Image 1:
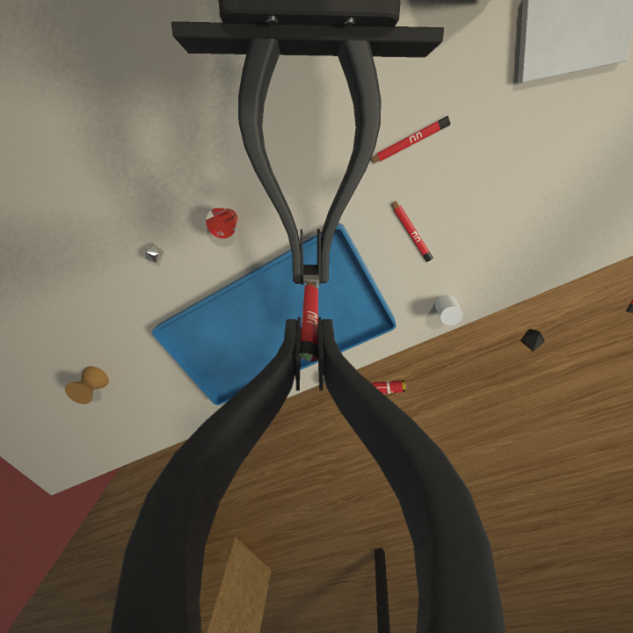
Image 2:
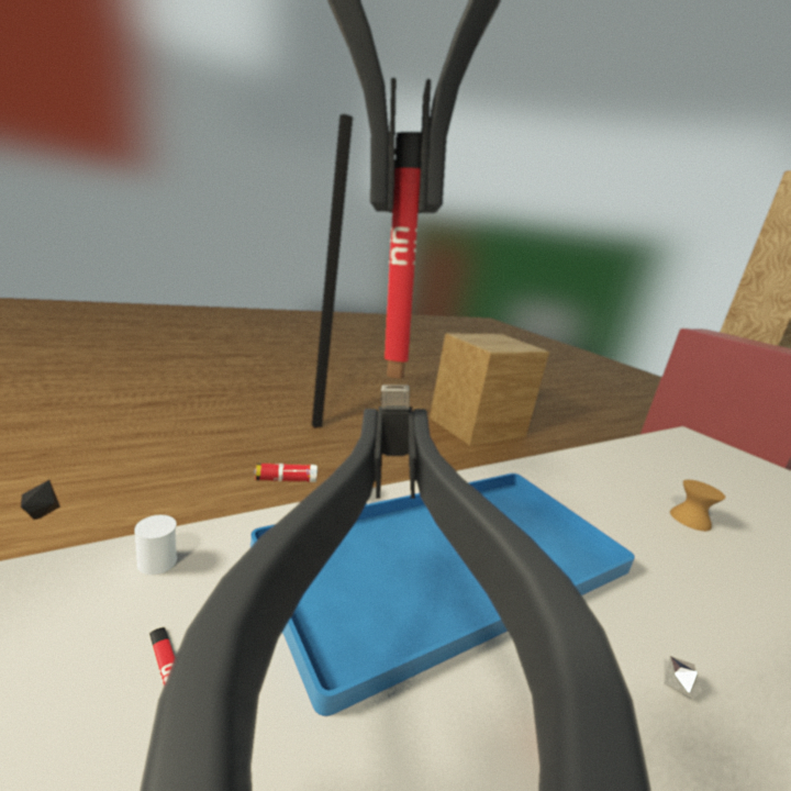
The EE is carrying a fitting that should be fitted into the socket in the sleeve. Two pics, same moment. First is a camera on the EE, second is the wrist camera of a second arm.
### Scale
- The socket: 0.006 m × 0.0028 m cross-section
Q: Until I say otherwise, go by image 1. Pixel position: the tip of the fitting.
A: (311, 284)
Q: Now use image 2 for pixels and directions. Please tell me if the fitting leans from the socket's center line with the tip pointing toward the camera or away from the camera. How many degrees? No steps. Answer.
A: Away, 1°
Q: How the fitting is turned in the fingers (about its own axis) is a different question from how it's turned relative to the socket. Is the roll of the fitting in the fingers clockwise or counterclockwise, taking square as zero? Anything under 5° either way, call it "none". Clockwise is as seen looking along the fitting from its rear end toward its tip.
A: Clockwise
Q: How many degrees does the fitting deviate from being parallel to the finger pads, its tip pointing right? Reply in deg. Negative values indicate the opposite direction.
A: -1
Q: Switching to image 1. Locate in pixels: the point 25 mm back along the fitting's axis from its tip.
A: (310, 305)
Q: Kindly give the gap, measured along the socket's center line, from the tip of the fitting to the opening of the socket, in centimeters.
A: 0.41 cm
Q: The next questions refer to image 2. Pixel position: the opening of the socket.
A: (395, 387)
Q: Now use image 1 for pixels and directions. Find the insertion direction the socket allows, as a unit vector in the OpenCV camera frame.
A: [-0.05, -0.51, 0.86]
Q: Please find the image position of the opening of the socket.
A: (311, 284)
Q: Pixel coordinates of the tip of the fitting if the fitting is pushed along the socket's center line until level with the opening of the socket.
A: (311, 281)
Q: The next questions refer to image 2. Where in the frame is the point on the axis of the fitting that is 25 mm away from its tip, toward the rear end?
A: (400, 297)
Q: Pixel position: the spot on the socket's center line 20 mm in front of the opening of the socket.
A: (395, 325)
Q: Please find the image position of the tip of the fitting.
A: (395, 376)
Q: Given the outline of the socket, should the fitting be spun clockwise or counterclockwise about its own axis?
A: Counterclockwise
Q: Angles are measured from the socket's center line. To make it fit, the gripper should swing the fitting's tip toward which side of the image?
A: Right
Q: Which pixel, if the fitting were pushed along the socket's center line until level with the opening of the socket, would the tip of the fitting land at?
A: (395, 389)
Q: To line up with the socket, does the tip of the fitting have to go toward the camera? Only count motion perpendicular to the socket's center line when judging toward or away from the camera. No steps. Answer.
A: No
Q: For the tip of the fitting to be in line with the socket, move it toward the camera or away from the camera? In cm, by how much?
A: Away, 0.20 cm
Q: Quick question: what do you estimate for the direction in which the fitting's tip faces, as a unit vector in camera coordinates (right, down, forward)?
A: [-0.05, 0.94, 0.33]
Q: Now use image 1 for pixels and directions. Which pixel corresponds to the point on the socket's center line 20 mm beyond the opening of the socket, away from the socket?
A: (312, 301)
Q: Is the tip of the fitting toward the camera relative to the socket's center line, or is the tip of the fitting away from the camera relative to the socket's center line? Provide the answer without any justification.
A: Toward
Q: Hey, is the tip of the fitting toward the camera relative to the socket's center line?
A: Yes
